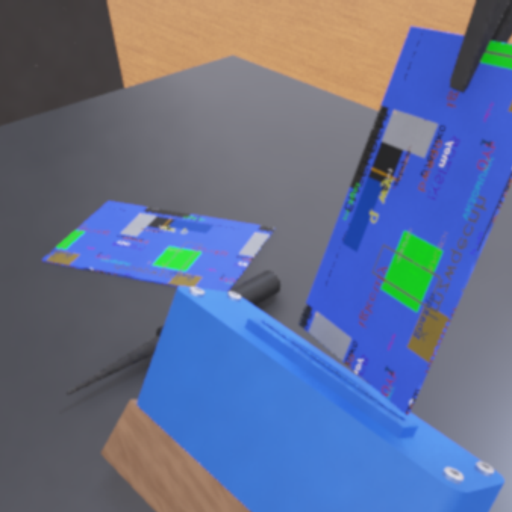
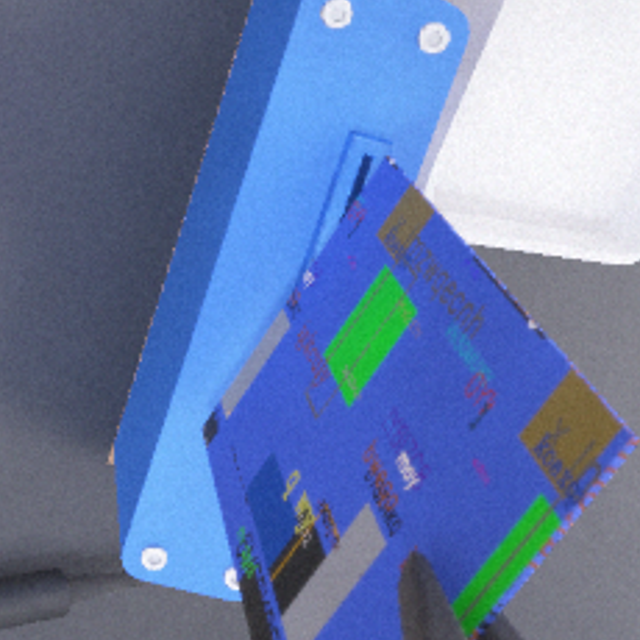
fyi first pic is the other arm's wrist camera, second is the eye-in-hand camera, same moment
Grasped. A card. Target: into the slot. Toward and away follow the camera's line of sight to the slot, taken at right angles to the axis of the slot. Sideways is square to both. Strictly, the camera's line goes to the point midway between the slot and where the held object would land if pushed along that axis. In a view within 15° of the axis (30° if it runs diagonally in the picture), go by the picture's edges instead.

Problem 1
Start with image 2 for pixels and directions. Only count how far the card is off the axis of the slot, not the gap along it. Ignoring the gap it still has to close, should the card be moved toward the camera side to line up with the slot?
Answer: No

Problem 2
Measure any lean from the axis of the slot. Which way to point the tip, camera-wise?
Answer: Away from the camera.

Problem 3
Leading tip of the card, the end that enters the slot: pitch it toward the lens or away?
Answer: Away

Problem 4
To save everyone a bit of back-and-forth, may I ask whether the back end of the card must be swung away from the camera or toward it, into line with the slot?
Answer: Toward

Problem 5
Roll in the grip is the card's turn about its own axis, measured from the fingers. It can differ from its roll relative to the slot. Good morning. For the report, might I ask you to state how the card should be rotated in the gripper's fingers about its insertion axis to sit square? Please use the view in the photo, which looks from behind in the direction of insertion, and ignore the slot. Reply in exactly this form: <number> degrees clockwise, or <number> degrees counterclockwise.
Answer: 14 degrees counterclockwise

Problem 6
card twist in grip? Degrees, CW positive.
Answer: +14°

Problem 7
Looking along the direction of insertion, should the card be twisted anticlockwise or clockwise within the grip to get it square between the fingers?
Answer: anticlockwise

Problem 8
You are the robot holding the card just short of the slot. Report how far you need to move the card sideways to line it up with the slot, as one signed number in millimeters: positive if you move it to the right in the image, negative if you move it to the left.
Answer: +1.9 mm

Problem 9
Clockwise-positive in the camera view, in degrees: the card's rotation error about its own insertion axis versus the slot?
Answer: 14°
